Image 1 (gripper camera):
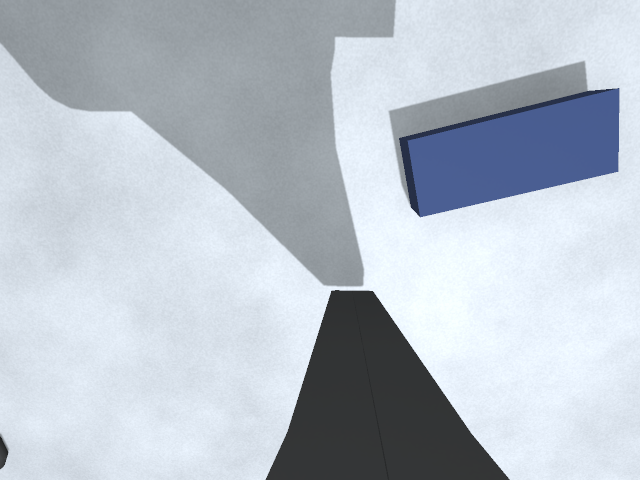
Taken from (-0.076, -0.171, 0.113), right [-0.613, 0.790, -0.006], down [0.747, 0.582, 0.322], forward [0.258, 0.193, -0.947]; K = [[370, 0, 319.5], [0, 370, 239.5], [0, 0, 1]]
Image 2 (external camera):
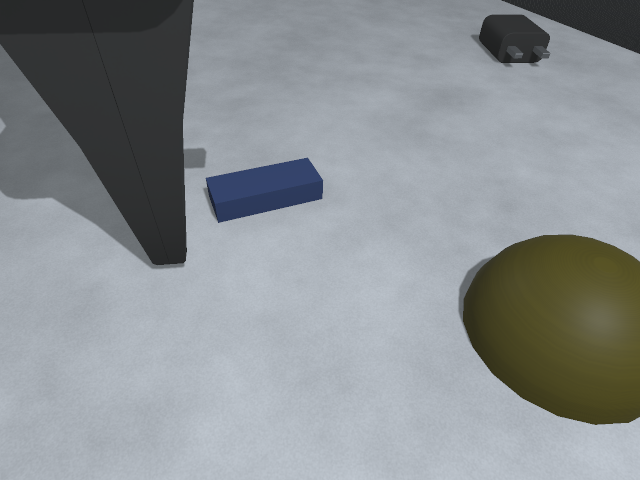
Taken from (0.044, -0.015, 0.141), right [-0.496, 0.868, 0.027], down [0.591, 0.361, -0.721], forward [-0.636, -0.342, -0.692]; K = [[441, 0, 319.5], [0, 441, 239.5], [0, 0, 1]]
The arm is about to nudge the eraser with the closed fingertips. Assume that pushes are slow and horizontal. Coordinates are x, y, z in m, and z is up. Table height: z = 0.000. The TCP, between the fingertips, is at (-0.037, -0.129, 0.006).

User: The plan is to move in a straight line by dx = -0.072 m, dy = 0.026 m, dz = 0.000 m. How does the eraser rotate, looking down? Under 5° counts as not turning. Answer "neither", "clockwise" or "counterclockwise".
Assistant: counterclockwise

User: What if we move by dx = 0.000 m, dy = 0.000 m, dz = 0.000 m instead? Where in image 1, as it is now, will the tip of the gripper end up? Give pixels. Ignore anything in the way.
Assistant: (351, 296)

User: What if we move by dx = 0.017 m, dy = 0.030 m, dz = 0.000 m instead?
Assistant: (386, 378)
